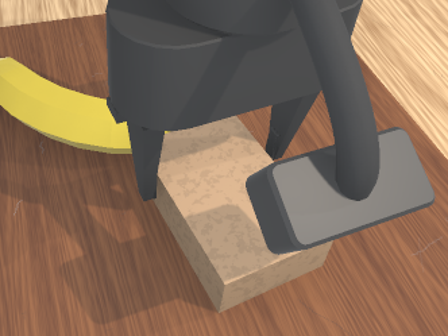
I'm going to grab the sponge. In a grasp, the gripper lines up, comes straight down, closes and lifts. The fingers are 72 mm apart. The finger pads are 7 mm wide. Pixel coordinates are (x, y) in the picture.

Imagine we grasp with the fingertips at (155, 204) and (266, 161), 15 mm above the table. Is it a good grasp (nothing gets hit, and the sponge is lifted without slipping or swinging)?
Yes
